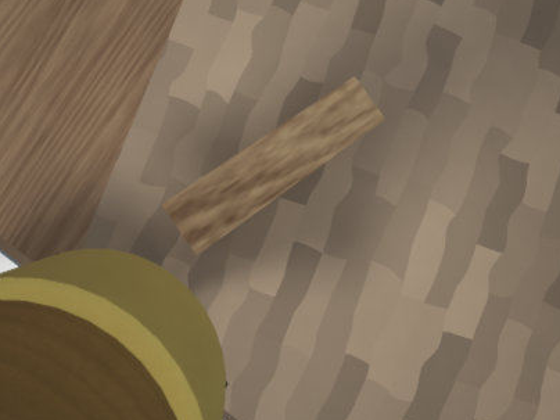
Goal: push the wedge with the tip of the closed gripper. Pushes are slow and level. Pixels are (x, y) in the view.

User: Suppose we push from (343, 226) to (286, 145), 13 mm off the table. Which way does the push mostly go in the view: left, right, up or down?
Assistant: up

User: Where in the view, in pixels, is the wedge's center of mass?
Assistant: (255, 177)

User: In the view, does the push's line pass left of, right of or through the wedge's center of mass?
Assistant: Right of it

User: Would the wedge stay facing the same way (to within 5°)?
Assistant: No.
